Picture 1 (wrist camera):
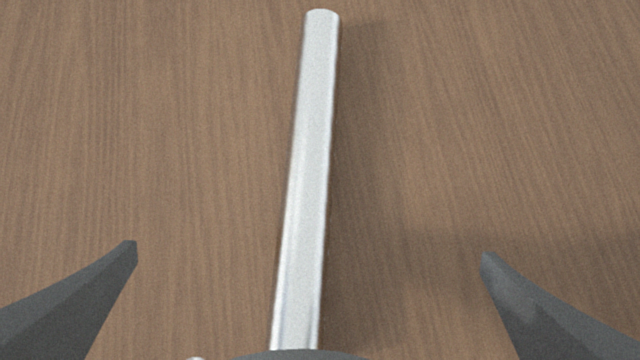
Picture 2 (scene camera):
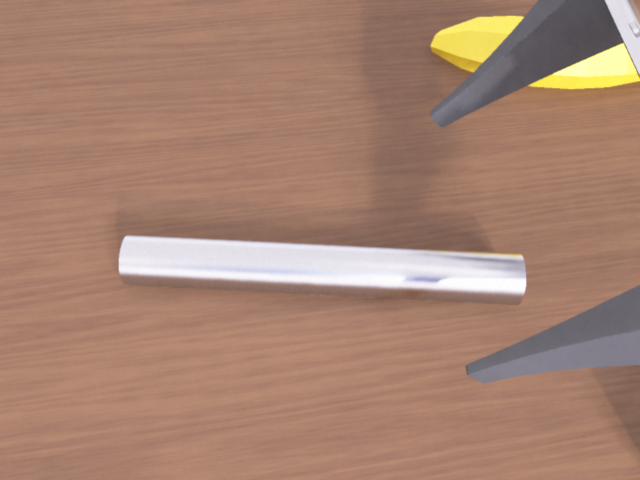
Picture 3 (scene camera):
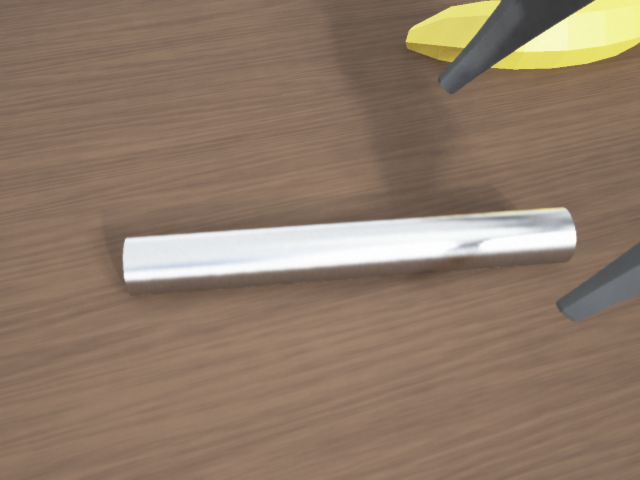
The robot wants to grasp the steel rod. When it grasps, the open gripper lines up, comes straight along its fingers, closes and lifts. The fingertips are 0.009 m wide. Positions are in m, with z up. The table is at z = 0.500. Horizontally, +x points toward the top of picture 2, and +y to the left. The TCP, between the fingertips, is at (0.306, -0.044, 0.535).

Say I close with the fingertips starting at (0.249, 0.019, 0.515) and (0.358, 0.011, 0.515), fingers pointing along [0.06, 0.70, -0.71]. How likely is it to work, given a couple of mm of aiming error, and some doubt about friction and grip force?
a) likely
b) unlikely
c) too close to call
c
